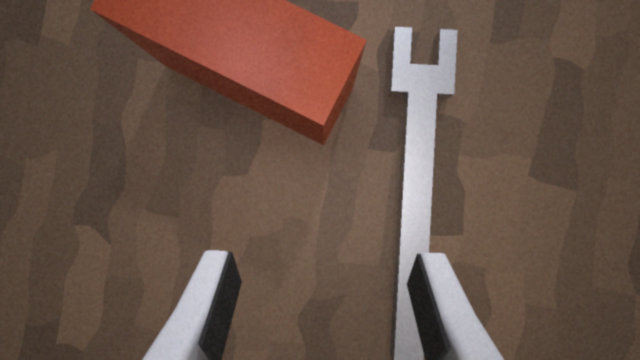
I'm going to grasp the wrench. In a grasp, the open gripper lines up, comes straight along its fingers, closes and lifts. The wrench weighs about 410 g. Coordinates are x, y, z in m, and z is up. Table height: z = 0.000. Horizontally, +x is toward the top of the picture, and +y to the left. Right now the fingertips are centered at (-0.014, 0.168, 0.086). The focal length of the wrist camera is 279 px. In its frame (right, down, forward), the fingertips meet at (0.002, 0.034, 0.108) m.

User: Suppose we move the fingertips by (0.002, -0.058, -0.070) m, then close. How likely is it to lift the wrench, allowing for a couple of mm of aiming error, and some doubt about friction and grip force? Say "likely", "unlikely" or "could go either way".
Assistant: could go either way

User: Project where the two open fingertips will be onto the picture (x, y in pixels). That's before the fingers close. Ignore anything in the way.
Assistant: (362, 233) and (469, 234)
